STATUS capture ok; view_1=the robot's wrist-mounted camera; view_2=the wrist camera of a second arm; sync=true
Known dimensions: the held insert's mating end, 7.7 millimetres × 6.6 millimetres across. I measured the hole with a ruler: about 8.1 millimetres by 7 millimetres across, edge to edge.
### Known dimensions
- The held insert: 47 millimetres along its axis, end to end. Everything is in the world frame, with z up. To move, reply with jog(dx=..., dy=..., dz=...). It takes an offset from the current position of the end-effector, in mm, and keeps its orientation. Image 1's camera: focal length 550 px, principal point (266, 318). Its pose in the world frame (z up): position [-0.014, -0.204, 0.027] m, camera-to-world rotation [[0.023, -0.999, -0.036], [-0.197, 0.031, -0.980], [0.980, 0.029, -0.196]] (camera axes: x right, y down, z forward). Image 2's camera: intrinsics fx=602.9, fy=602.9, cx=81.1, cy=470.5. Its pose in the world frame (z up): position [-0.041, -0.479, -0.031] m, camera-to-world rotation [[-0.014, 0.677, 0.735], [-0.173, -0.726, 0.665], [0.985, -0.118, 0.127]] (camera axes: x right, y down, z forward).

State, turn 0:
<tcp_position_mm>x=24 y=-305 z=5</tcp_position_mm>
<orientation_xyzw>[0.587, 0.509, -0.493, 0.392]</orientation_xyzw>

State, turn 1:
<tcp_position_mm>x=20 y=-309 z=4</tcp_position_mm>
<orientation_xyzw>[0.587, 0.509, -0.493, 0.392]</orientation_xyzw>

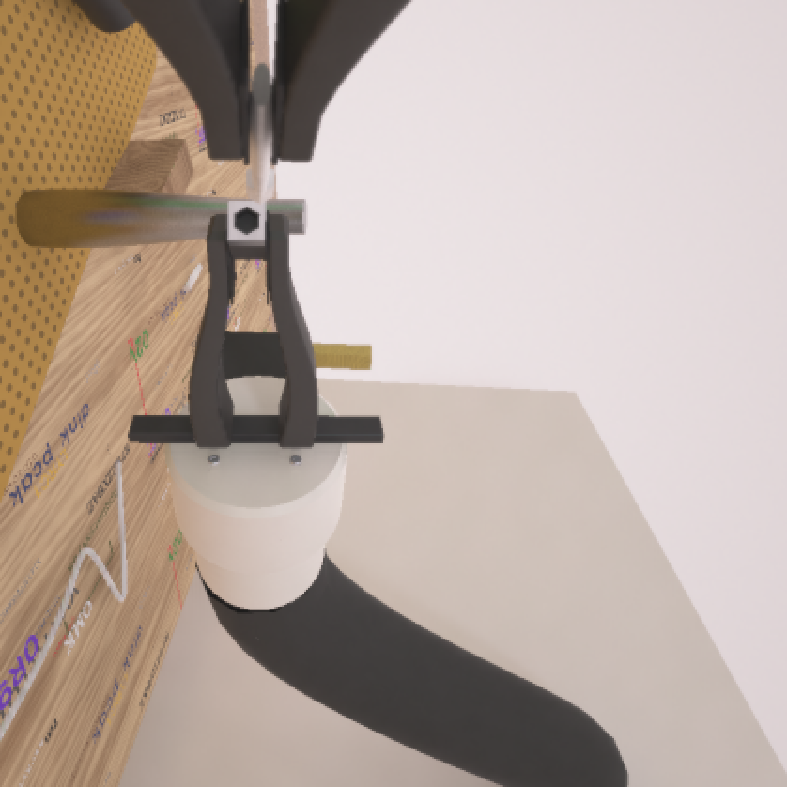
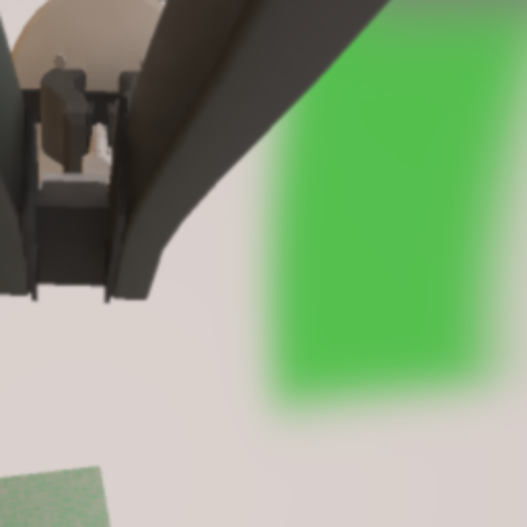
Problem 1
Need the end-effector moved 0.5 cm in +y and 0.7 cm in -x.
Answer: jog(dx=-7, dy=5, dz=0)
